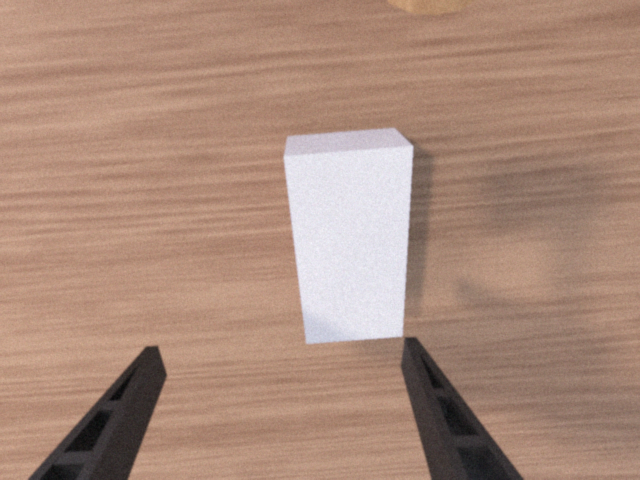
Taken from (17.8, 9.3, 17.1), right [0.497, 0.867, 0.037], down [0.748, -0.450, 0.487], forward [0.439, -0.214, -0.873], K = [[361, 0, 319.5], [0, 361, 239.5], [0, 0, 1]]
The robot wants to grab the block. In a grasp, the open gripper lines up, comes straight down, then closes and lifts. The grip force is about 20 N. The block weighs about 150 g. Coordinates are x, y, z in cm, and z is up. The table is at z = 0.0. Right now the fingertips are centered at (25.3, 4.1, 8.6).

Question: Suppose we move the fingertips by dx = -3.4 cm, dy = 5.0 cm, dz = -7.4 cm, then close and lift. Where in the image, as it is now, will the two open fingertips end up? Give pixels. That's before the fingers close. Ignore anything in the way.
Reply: (257, 135) and (436, 132)

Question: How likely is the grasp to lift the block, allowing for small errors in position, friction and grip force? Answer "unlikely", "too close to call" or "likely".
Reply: likely

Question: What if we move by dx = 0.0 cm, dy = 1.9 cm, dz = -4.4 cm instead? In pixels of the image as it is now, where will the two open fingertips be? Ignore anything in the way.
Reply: (234, 261) and (419, 256)

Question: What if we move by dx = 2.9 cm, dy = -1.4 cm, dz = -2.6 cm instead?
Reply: (204, 366) and (384, 360)
